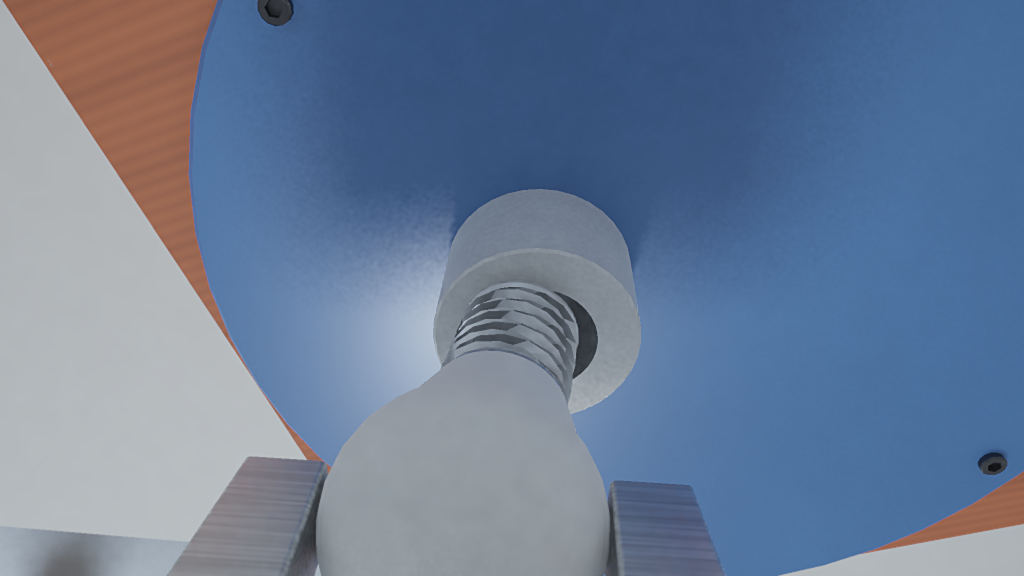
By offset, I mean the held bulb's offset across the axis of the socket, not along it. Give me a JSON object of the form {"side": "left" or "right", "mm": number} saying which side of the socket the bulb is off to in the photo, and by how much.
{"side": "left", "mm": 2}
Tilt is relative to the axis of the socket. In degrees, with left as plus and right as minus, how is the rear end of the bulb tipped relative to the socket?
+7°
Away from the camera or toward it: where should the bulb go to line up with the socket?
Away from it
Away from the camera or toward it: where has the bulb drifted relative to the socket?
Toward it
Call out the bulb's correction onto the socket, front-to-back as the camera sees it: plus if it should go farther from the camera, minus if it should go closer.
+3 mm
